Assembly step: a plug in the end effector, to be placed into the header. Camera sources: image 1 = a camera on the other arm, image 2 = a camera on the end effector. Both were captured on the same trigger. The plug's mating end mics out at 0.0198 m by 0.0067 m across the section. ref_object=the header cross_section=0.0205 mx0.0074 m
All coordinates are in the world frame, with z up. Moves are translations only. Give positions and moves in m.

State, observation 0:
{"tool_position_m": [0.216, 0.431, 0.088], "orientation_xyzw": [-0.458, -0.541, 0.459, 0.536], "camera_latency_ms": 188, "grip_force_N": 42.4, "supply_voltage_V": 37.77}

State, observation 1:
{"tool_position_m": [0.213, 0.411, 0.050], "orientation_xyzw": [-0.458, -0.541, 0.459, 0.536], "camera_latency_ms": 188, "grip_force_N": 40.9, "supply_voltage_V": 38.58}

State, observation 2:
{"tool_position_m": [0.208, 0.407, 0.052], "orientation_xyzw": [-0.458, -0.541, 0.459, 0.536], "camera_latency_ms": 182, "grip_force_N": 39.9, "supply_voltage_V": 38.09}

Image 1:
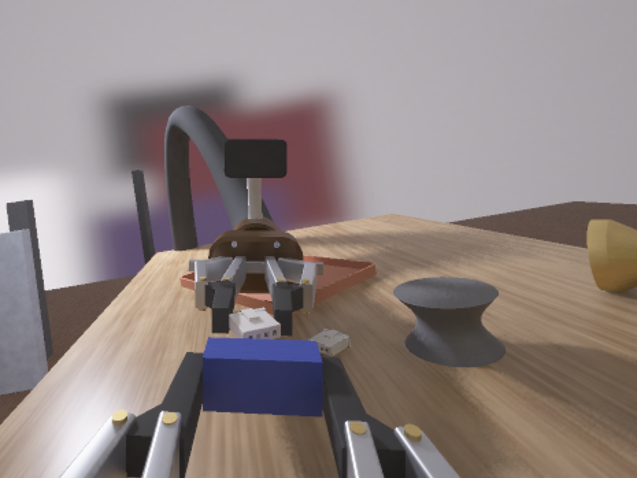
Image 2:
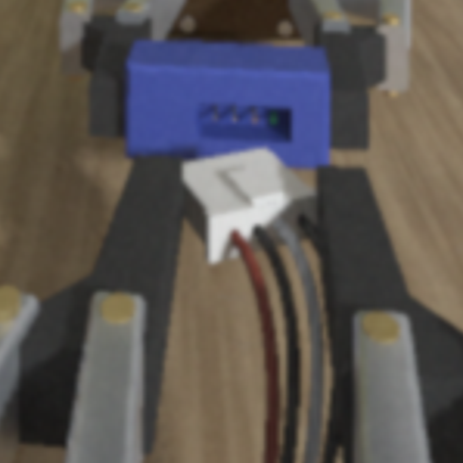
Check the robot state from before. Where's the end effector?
[0.208, 0.407, 0.052]
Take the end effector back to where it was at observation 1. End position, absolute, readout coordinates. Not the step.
[0.213, 0.411, 0.050]
